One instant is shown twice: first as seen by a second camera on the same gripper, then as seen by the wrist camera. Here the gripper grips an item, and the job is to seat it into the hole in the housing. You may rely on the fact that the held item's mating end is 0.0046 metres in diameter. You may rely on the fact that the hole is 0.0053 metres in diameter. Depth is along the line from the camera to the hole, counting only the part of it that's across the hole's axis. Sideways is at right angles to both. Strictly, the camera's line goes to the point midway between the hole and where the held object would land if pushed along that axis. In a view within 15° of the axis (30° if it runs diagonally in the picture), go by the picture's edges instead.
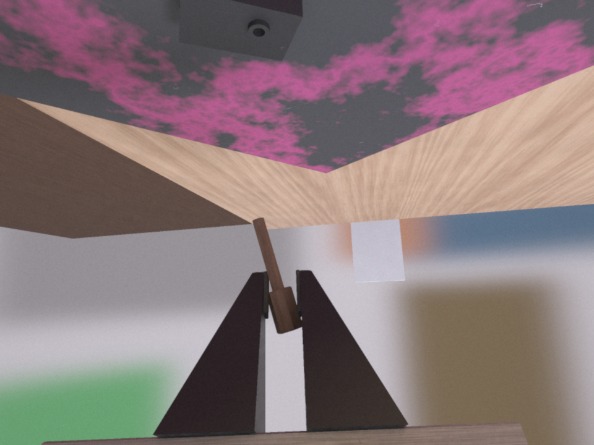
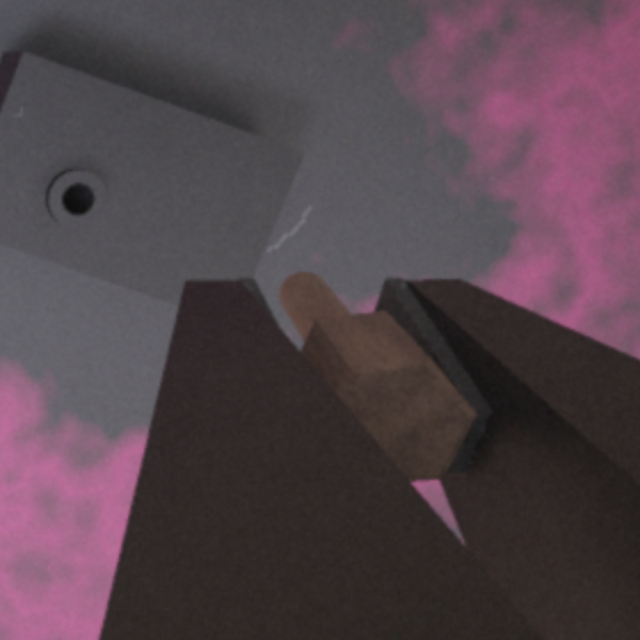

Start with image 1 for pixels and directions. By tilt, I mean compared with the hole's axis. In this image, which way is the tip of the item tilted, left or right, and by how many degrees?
Left, 15 degrees

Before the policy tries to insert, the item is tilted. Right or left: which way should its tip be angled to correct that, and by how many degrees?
Right, 15 degrees

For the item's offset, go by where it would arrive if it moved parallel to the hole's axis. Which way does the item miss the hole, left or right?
left

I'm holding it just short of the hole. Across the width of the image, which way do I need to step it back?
To the right.

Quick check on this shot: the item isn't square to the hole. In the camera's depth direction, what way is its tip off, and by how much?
Away from the camera, 3°

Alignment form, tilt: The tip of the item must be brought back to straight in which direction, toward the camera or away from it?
The tip must be brought back 3° toward the camera.
